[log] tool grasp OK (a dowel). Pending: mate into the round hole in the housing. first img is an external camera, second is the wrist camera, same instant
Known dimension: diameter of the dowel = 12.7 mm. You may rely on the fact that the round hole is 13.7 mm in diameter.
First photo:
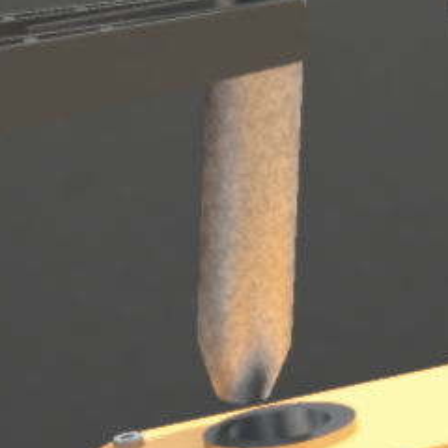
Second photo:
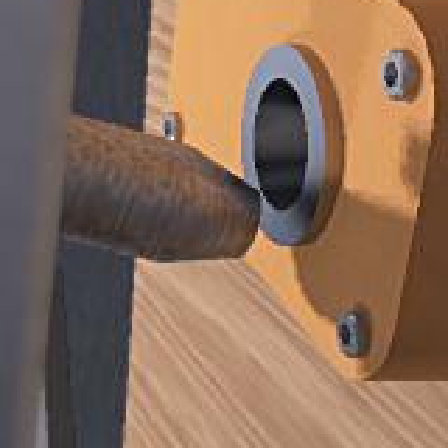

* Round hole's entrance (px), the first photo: [279, 424]
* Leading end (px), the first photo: [242, 391]
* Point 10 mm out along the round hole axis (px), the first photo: [268, 352]
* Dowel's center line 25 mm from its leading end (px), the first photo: [248, 222]
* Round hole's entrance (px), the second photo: [279, 144]
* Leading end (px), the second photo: [246, 223]
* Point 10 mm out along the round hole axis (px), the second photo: [182, 144]
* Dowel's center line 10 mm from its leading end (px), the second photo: [151, 197]
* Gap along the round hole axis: 0.0034 m
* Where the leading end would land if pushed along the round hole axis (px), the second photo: [279, 223]
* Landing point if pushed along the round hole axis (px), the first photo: [246, 416]

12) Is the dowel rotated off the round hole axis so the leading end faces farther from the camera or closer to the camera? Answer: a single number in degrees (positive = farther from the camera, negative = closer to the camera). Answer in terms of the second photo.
-2

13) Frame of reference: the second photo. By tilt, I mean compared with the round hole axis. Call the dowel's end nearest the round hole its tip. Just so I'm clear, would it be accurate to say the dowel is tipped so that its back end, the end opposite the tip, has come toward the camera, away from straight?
No

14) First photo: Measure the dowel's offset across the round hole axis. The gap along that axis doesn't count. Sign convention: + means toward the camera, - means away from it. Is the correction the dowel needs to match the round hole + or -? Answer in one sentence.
The correction is +.

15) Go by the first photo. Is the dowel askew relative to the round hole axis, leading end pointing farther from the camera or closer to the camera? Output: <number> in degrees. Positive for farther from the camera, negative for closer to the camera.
12

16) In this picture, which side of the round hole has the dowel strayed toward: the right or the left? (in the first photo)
It has strayed toward the left.
